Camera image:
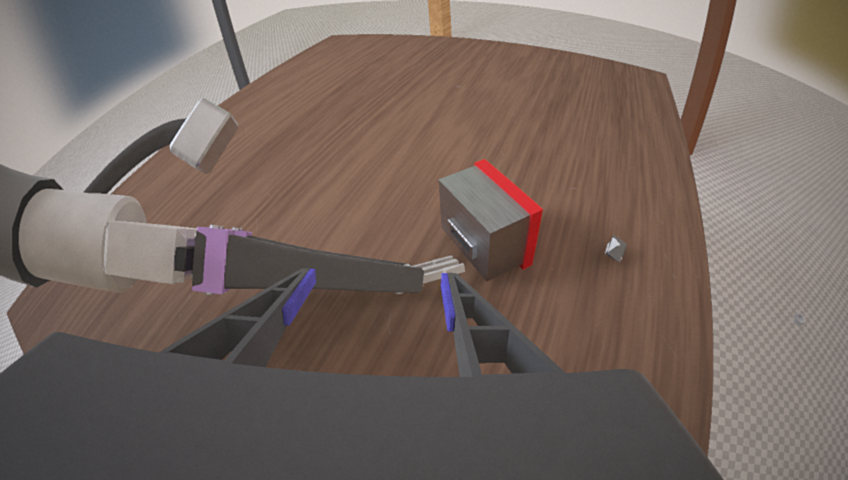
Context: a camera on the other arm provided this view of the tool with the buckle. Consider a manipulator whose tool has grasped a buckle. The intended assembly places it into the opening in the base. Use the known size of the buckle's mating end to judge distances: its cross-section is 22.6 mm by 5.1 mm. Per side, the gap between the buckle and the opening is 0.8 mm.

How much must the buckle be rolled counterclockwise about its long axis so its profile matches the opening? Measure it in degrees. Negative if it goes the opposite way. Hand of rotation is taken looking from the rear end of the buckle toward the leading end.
-29
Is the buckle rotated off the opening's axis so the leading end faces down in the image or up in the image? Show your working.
Leading end at (457, 263)
20 mm back along its center line: (428, 271)
If it were straight, that would be at (430, 276)
The difference has a component of 5.3 px up in the image
At about 1.63 px/mm, that's 5.3 / 1.63 = 3.3 mm
Its rear end leans asin(3.3 / 20) = 9° that way, so its leading end points down in the image
Answer: down
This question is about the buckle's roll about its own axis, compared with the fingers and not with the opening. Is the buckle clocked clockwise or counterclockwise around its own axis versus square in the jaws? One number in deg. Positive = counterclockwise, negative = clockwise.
-13
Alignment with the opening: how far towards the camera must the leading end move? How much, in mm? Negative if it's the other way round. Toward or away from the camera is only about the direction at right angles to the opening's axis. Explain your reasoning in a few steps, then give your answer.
Leading end at (457, 263), opening at (459, 239)
Gap along the axis ≈ 12.1 mm
Pushed straight in, it lands at (474, 255)
Its miss has a component of 6.2 px closer to the camera
Scale that way ≈ 0.56 px/mm
Offset = 6.2 / 0.56 = 11.1 mm
Answer: -11.1
